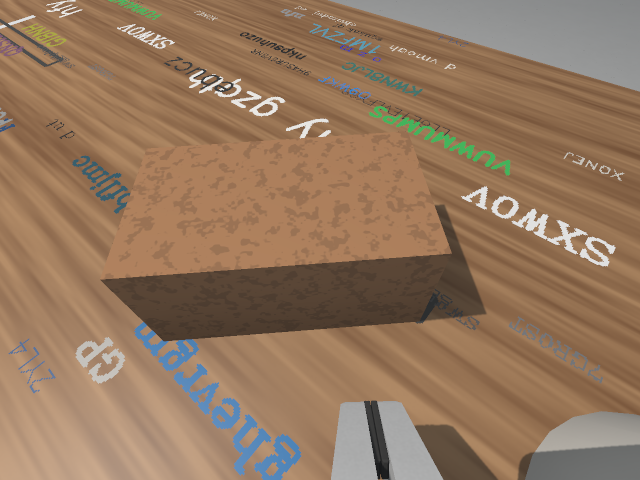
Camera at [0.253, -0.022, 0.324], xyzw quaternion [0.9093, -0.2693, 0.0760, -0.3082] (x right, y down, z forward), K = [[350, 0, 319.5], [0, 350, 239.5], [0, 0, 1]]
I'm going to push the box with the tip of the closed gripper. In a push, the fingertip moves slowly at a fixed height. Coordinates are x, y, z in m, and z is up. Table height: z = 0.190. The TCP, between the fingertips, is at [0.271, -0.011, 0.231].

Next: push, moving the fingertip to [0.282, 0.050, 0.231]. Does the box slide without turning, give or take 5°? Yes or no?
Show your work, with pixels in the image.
The push goes from [370, 408] to [286, 228].
In the image, it goes mostly up.
The center of mass is at [285, 236]. Projected to the push's height, it's at [280, 208].
The push's line passes through the center of mass.
Pushing up, through the center of mass, slides it with almost no turn.
Answer: Yes

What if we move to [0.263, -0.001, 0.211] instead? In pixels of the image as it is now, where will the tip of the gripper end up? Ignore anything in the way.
[322, 409]
